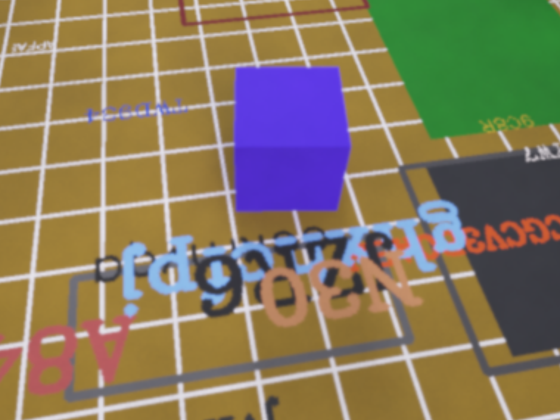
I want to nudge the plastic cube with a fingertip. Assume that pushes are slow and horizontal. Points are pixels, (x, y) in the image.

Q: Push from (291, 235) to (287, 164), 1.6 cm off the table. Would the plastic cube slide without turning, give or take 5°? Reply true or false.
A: true
